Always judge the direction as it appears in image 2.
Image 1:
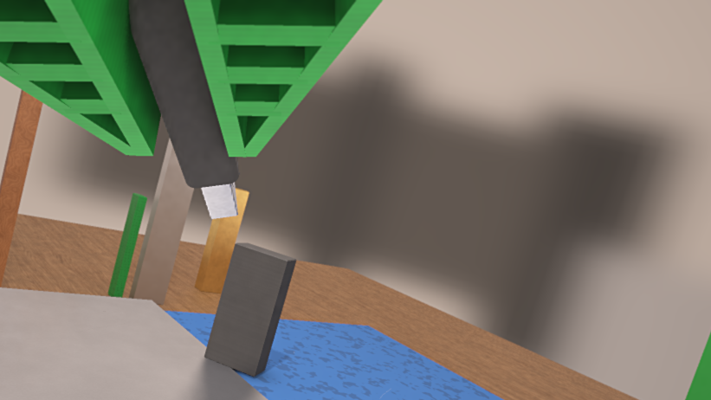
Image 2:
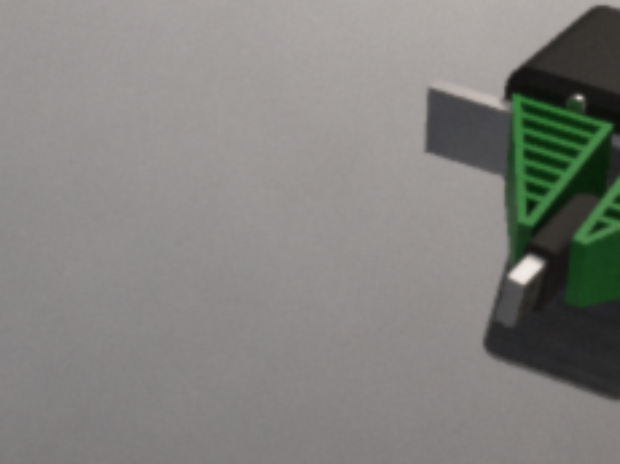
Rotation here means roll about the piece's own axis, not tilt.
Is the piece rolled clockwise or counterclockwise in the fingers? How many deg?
clockwise, 9.7°
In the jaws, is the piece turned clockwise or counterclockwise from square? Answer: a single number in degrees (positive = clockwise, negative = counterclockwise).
9.7
